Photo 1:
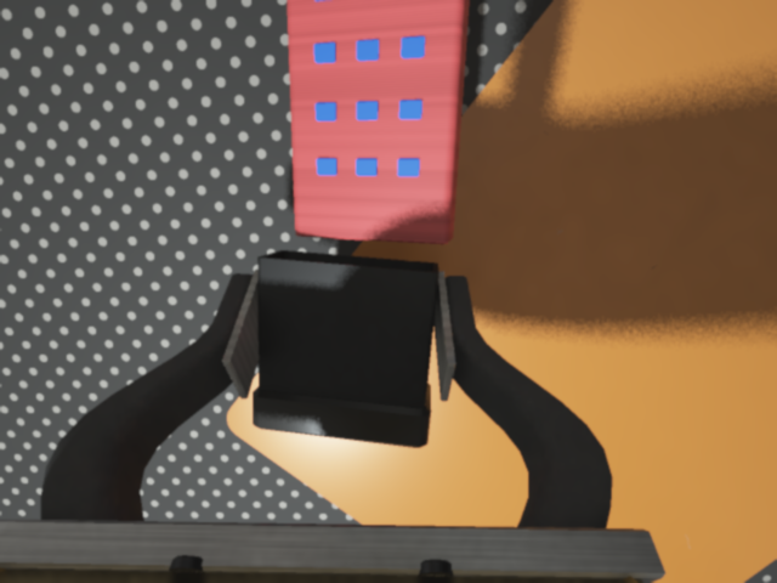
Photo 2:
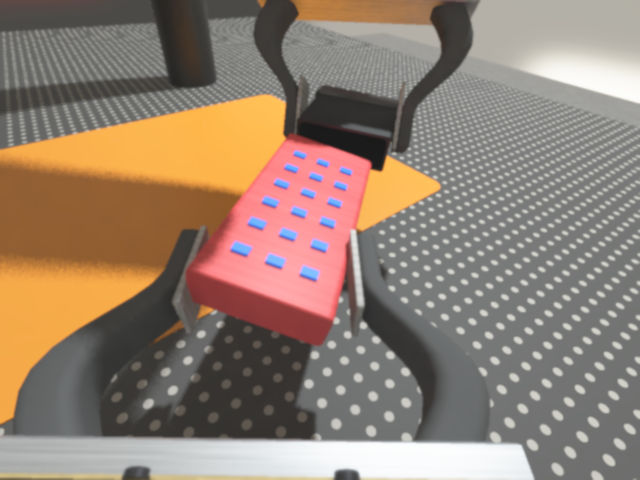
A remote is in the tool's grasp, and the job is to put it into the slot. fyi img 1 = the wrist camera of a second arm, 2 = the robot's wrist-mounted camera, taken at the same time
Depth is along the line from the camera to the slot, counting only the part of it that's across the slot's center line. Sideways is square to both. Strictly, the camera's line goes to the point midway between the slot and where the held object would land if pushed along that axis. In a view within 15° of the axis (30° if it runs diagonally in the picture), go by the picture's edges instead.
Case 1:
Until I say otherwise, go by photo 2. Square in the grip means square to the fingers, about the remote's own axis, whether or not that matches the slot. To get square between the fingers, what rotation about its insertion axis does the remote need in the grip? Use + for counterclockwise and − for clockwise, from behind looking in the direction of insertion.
13°
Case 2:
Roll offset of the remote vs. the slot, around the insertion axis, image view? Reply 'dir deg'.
cw 9
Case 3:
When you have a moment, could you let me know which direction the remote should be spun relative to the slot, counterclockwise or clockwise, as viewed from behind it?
Counterclockwise
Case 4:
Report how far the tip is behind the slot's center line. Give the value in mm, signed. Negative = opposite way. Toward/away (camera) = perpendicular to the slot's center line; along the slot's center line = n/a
+6.8
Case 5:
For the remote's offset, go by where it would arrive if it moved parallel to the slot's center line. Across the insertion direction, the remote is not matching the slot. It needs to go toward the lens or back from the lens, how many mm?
Toward the lens, 6.8 mm.
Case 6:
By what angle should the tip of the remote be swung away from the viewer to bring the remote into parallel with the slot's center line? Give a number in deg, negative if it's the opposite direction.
-3
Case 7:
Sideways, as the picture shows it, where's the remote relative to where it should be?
Too far left
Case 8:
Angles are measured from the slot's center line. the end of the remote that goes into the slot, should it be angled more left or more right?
right
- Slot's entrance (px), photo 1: (352, 260)
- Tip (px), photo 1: (374, 237)
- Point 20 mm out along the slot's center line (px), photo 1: (356, 177)
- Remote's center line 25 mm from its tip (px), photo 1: (376, 134)
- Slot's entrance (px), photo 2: (340, 145)
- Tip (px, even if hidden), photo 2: (326, 160)
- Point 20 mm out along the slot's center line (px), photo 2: (329, 166)
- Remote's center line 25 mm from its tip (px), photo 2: (314, 187)
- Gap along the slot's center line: 5.6 mm
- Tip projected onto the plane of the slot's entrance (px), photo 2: (329, 154)
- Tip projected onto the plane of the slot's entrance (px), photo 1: (373, 258)
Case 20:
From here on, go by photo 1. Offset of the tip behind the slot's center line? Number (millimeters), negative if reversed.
+4.9
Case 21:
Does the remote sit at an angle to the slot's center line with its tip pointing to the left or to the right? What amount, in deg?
3° right
